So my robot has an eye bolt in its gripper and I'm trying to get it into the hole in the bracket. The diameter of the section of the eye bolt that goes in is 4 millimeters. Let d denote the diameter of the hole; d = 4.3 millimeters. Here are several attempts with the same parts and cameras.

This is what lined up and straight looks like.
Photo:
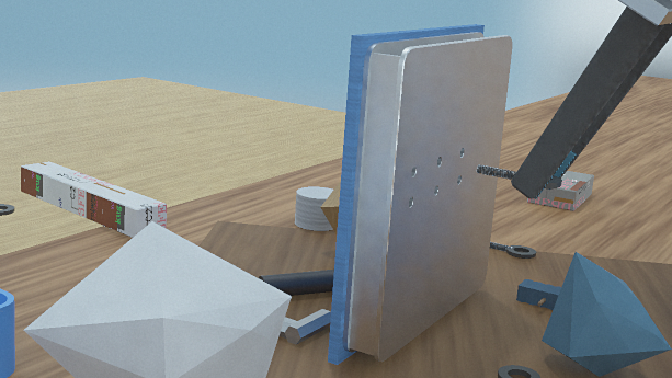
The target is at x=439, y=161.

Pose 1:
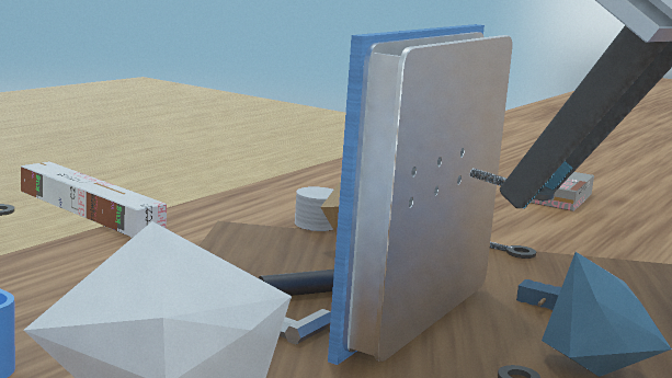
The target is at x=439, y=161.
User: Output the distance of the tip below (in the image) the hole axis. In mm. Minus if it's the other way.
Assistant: 1.9

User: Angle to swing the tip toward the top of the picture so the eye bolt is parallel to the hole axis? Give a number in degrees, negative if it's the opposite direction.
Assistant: -5.9
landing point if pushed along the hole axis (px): x=430, y=164

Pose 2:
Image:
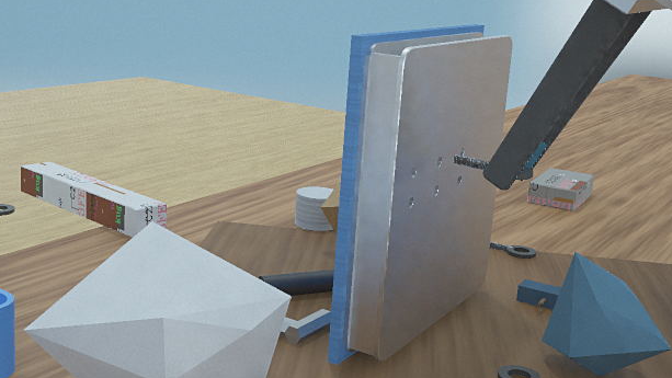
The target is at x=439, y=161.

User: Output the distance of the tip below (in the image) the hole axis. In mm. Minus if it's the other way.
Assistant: -2.3

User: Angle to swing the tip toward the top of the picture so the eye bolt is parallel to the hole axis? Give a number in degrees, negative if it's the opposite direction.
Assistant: -2.1
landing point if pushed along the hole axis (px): x=438, y=156

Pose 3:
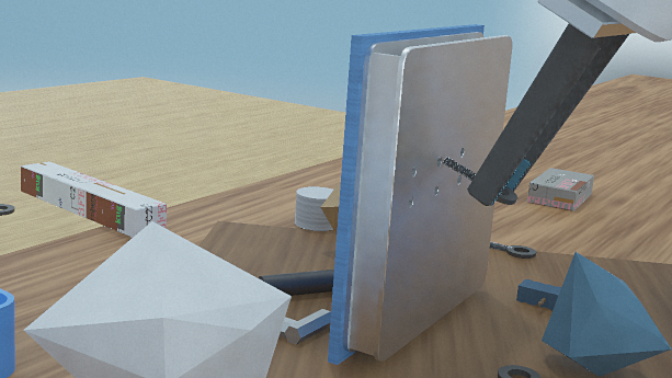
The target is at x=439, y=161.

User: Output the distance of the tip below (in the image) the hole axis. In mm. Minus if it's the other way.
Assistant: -1.2

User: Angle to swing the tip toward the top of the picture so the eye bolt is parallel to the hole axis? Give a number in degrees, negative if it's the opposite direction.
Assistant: -19.9
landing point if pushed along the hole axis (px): x=443, y=159

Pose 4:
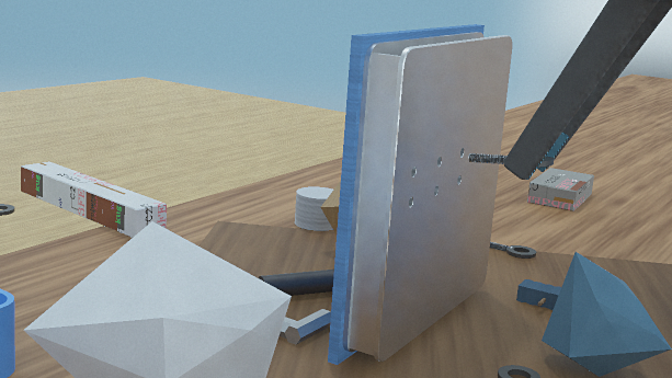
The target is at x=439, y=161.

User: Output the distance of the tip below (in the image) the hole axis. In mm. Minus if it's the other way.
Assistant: -4.0

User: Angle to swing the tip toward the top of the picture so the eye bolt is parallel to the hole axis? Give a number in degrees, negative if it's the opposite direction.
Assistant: 6.6
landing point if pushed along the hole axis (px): x=440, y=152

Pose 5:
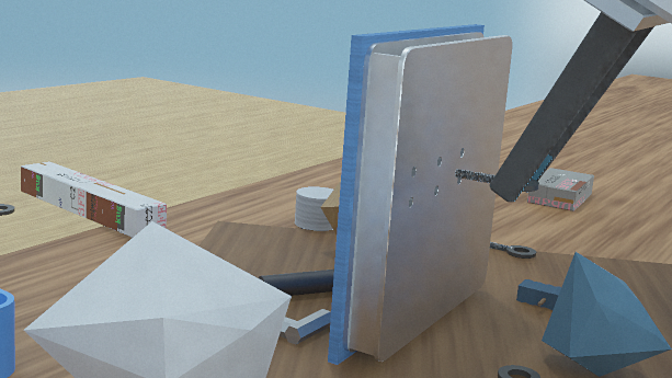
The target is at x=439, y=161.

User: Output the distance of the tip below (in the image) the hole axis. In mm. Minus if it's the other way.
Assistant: 3.4

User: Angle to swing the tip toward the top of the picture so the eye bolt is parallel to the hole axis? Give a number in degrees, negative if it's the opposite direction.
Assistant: 0.9
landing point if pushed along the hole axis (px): x=437, y=169

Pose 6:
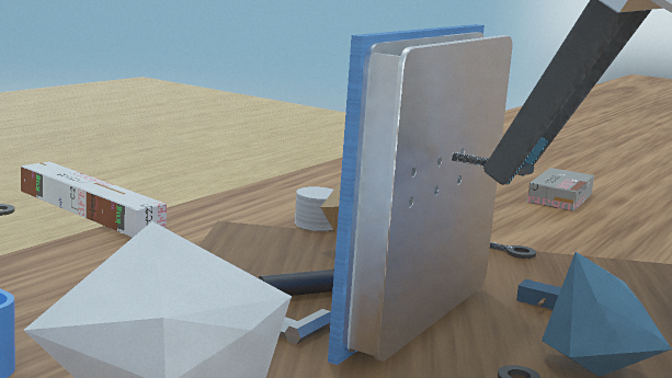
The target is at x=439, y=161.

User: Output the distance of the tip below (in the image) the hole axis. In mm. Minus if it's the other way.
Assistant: -3.3

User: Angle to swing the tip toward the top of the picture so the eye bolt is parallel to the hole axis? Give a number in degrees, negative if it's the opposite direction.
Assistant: 0.0
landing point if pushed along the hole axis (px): x=442, y=154

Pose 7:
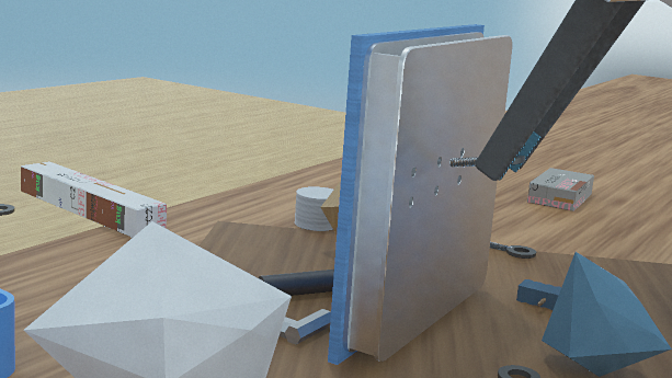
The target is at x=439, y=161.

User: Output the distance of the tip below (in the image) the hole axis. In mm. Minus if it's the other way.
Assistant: -0.6

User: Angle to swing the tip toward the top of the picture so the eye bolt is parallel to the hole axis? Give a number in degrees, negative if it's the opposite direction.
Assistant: 9.4
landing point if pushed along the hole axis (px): x=441, y=160
